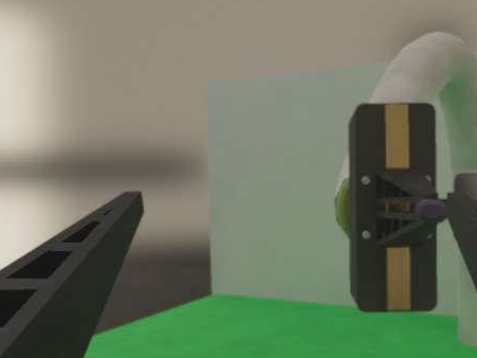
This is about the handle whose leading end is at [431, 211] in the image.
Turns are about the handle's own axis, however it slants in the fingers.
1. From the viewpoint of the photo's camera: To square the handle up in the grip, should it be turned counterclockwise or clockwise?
Counterclockwise
